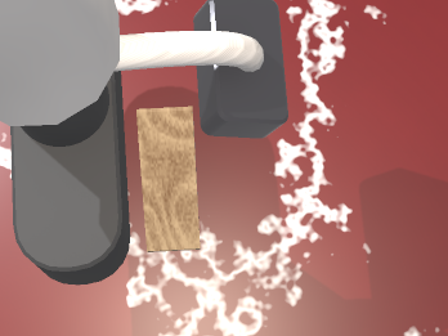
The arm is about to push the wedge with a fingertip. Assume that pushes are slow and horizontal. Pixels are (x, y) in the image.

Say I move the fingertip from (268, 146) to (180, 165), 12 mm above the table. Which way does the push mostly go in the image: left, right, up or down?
left

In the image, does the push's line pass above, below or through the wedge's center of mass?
Through it

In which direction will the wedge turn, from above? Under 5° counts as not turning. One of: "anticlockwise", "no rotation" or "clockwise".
no rotation
